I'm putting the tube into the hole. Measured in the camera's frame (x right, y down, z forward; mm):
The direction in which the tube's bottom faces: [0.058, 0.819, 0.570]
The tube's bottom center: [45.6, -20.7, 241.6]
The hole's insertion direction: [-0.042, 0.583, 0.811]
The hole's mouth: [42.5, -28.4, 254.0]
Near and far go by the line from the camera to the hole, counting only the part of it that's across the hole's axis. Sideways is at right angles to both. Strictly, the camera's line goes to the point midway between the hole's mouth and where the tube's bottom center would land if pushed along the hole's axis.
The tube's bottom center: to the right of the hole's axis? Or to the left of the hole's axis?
Right
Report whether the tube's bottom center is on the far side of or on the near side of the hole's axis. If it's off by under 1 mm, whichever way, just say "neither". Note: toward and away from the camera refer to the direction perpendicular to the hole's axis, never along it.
Near side
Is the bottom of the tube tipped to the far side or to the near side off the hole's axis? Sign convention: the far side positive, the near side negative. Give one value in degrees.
-17
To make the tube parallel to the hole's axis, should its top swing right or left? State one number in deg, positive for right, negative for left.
11
